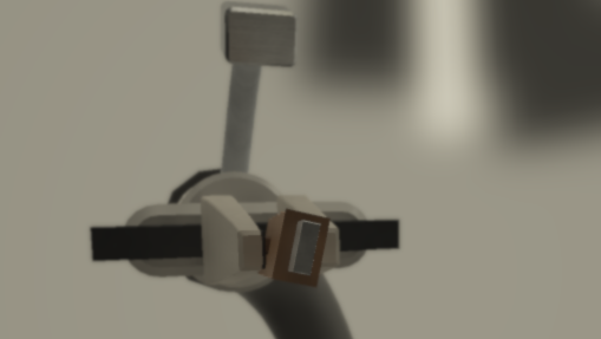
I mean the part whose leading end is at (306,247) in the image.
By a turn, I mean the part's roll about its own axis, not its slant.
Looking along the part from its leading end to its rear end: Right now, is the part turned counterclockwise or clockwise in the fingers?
clockwise
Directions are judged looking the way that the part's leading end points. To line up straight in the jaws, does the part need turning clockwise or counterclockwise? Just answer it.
clockwise
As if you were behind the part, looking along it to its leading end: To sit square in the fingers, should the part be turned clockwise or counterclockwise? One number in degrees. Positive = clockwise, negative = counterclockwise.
14.0
